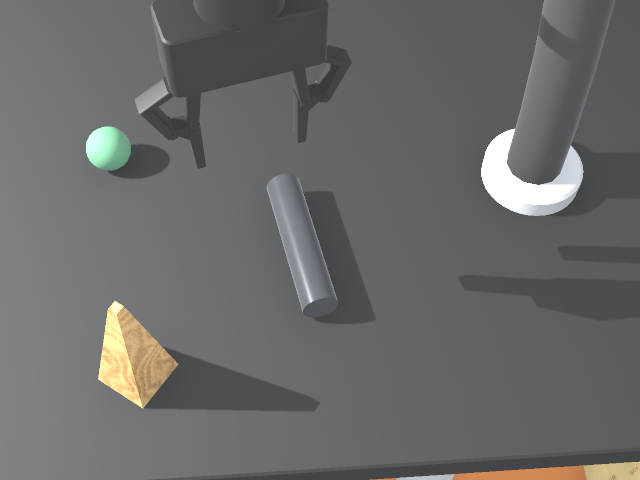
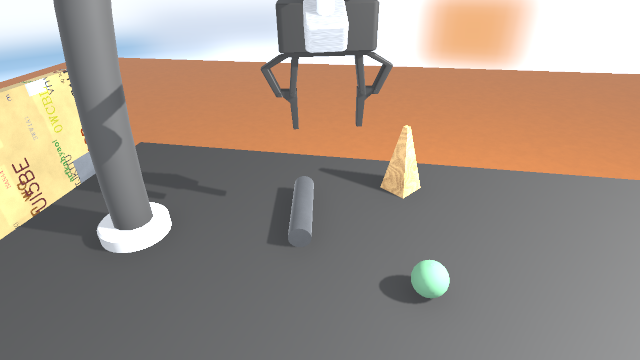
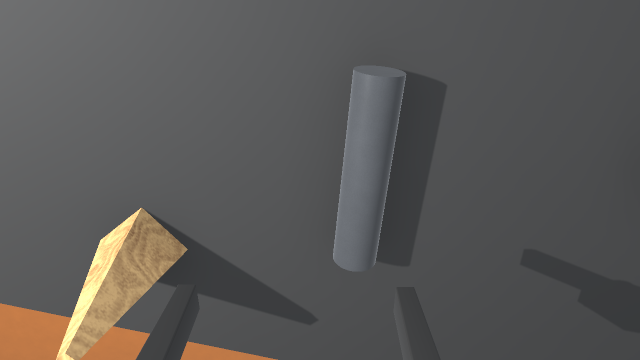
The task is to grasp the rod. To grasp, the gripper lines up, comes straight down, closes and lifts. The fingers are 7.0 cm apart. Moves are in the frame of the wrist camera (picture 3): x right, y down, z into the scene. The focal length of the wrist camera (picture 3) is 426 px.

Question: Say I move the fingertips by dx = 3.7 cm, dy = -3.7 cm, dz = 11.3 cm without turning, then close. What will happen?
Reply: It slips out of the fingers as they lift.

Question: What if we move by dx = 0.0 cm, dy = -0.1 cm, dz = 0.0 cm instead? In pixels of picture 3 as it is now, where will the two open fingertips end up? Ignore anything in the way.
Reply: [198, 295] and [394, 297]
